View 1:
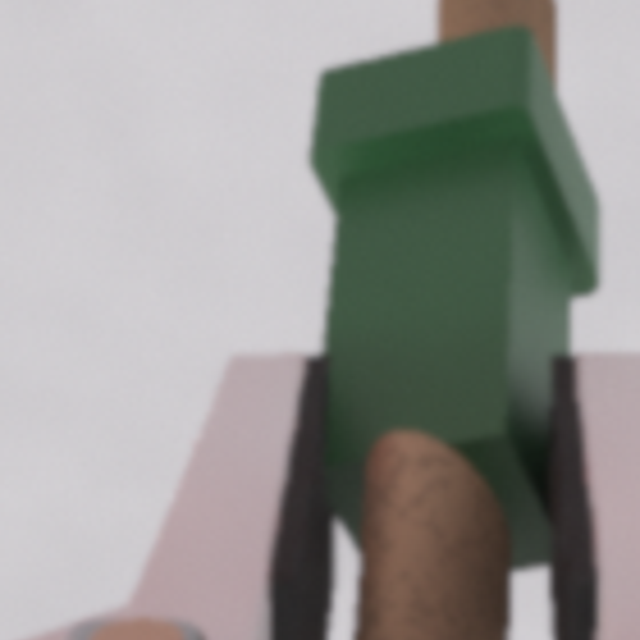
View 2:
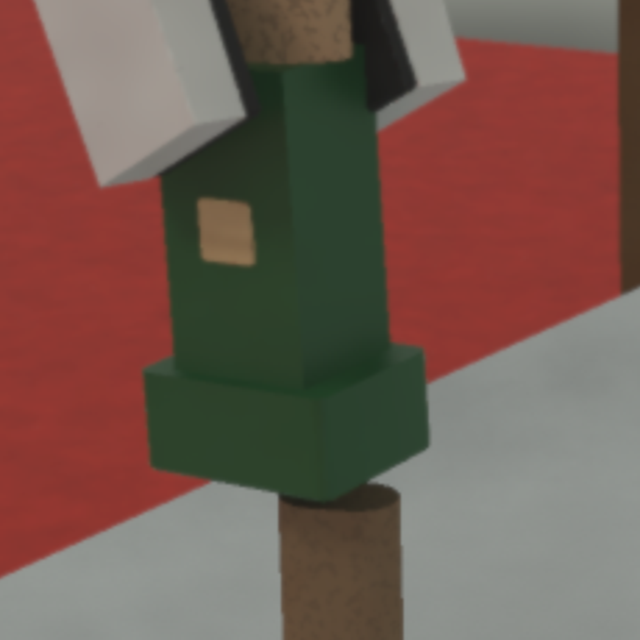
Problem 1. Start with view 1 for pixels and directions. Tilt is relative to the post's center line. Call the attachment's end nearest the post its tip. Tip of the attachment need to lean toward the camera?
Yes
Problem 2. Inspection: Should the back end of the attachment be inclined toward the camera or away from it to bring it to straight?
The back end should be inclined 2° away from the camera.
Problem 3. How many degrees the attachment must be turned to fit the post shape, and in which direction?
21° counterclockwise
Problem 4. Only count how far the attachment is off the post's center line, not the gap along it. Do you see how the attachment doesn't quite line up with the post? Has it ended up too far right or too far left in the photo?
It's ended up too far left.
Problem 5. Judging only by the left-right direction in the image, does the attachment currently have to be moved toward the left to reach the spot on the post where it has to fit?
No
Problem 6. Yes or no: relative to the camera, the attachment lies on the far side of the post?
No
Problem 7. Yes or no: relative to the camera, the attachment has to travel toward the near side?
No
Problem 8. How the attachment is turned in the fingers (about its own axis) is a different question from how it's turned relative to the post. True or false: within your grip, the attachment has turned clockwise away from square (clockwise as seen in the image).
False
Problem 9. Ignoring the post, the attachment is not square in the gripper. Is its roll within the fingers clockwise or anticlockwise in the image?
Anticlockwise
